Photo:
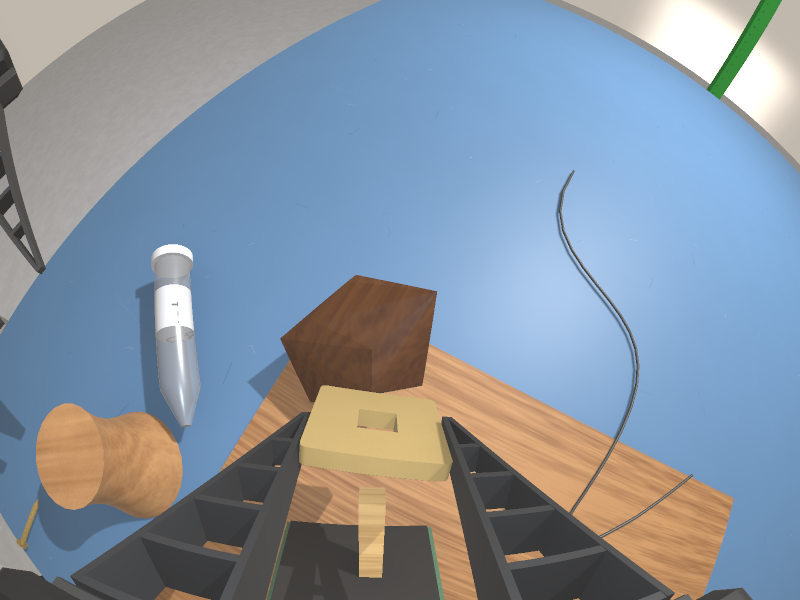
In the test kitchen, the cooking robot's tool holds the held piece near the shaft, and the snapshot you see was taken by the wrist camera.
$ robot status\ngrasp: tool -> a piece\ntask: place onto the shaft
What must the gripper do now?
Tilt the piece's rear end 6 deg left, pivoting on its leading end. Move the piece 2 mm to the far side. Then guide it straight on.

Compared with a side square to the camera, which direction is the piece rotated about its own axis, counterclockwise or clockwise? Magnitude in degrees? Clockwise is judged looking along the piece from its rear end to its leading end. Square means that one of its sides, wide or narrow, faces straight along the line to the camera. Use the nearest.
4 deg counterclockwise
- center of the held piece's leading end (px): (374, 437)
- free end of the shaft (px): (372, 495)
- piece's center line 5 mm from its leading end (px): (376, 424)
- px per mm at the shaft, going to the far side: 1.6
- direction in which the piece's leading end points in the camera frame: [-0.15, 0.97, 0.19]
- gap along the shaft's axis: 29 mm
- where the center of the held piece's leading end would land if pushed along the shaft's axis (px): (373, 498)
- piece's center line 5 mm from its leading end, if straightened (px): (375, 424)
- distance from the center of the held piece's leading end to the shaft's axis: 2 mm
